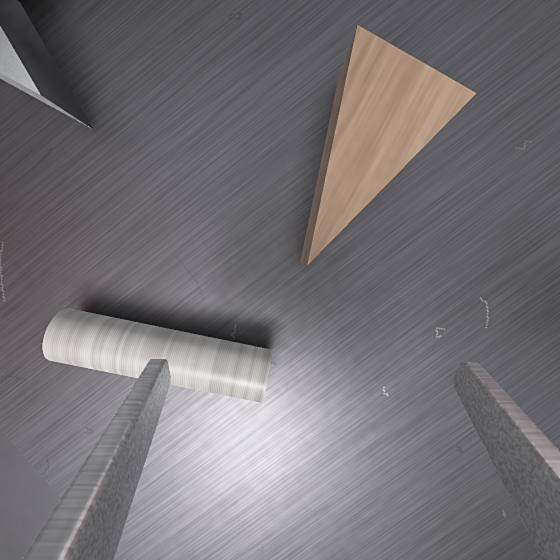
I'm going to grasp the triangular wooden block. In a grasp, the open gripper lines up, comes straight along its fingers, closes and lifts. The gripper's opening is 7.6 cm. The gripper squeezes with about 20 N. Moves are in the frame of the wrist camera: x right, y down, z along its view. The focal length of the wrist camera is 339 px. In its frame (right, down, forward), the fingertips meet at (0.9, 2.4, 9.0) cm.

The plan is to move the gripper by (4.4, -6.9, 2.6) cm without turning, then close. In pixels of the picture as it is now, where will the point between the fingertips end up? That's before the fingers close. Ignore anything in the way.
(436, 149)

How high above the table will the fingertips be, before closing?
1.7 cm

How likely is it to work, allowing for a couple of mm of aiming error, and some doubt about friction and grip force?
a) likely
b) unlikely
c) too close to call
c

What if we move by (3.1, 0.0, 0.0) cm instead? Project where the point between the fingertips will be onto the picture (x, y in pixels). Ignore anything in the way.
(428, 370)

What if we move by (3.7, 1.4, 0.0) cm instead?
(453, 424)

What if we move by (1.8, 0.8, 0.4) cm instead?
(375, 393)

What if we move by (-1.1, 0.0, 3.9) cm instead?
(273, 343)

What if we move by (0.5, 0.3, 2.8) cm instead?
(320, 357)

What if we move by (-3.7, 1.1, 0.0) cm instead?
(172, 412)

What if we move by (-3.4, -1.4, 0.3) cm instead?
(187, 315)
